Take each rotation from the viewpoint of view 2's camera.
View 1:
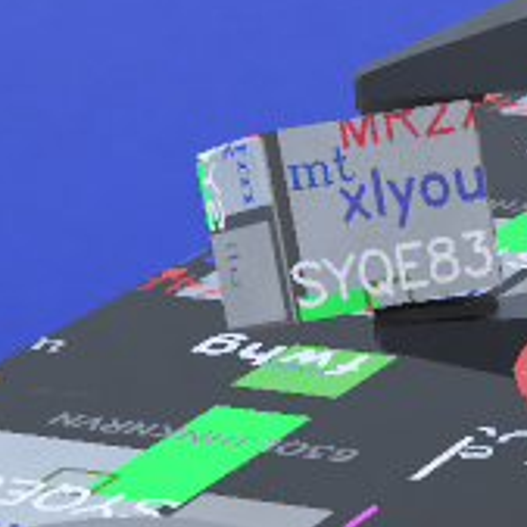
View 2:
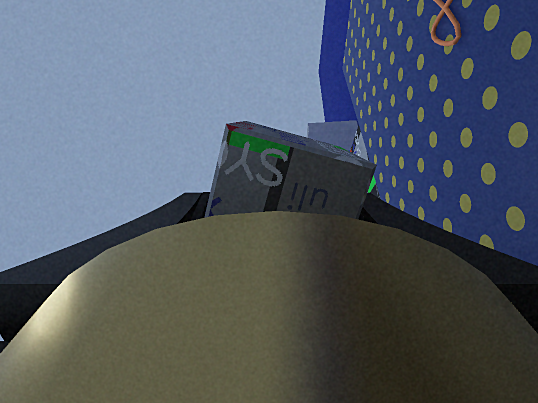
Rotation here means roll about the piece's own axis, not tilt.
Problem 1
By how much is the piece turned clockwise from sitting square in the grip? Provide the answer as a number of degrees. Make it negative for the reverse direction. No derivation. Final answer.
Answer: 15
